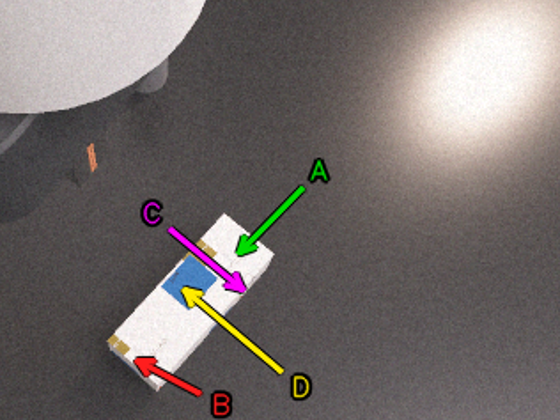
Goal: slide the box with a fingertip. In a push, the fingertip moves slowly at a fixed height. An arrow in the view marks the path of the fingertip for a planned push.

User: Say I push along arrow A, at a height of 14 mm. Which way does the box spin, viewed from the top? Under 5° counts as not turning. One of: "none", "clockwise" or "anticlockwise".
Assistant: none
